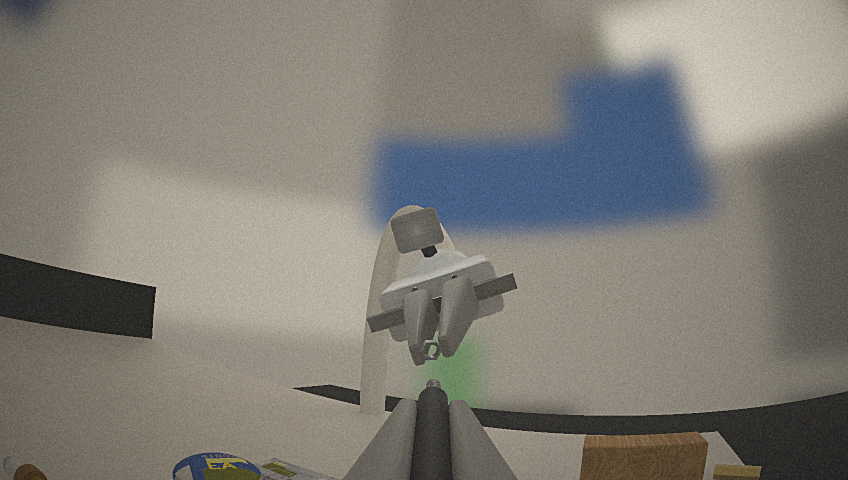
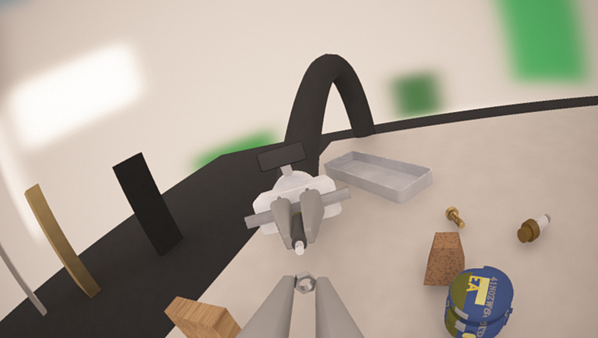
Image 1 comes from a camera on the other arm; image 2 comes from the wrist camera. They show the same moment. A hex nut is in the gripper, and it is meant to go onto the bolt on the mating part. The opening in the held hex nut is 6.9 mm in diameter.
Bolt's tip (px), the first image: (433, 384)
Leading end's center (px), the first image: (431, 351)
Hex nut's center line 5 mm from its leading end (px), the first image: (430, 349)
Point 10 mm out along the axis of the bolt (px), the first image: (433, 375)
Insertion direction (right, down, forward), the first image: [-0.05, 0.04, -1.00]
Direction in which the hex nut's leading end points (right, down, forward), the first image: [0.13, -0.03, -0.99]
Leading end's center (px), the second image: (303, 280)
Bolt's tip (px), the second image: (299, 251)
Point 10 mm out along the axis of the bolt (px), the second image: (300, 257)
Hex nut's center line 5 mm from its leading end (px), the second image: (305, 284)
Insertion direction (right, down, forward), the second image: [0.00, -0.07, 1.00]
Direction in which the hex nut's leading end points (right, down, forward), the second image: [-0.19, -0.08, 0.98]
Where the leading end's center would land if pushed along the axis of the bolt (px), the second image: (301, 250)
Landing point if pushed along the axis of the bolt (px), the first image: (430, 384)
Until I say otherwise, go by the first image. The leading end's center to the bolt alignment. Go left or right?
Right
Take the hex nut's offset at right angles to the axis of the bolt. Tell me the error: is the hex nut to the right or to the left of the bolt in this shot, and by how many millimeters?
To the left, 1.2 millimeters
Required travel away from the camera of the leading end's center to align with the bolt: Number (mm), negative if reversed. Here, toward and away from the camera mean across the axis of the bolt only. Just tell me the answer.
0.2
